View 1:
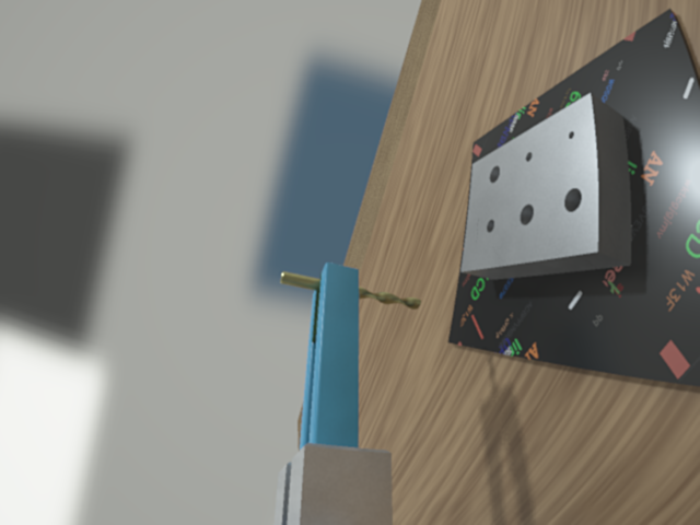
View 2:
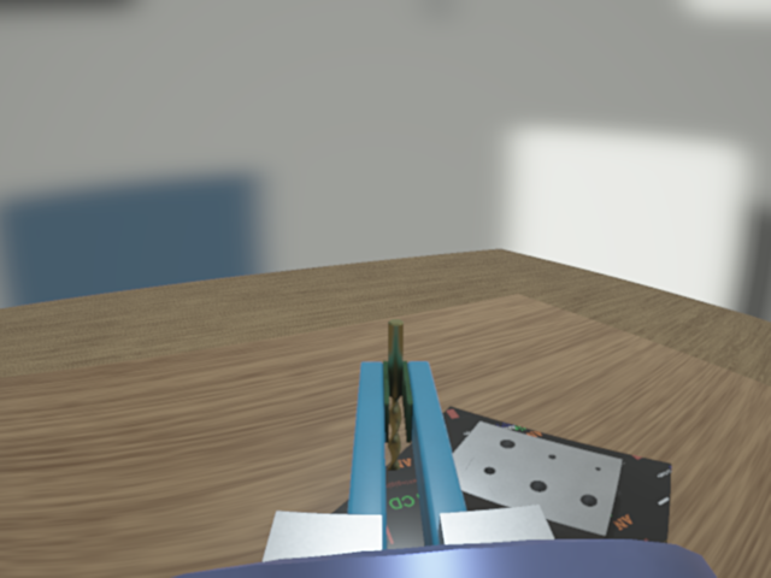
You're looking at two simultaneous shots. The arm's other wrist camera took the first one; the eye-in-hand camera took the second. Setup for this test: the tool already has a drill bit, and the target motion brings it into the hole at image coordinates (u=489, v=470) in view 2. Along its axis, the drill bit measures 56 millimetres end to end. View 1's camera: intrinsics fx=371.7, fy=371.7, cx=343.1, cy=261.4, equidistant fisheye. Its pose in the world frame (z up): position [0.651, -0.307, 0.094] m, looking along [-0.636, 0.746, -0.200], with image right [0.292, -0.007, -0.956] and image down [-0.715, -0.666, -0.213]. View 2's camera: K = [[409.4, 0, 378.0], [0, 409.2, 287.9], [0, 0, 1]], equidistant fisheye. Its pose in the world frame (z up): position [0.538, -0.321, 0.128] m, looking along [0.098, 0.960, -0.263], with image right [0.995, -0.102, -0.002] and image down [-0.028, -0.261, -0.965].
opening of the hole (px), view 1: (490, 226)
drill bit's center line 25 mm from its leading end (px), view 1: (360, 293)
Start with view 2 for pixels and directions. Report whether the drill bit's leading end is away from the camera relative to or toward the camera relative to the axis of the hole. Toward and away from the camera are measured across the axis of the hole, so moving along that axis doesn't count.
toward
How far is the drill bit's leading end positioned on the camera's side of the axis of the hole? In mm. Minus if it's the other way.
19
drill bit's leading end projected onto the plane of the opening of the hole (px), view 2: (393, 494)
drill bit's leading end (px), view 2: (393, 468)
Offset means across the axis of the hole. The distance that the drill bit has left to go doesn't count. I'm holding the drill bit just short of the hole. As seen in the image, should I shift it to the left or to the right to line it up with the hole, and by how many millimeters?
To the right, 36 mm
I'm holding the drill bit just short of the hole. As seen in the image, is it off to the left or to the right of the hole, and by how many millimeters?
To the left, 36 mm
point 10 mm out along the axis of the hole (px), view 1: (468, 219)
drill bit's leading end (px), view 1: (419, 304)
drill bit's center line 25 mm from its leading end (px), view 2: (394, 410)
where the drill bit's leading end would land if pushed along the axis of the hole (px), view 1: (446, 309)
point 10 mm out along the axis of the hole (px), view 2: (493, 451)
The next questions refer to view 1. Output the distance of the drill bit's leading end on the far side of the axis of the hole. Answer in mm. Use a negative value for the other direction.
18
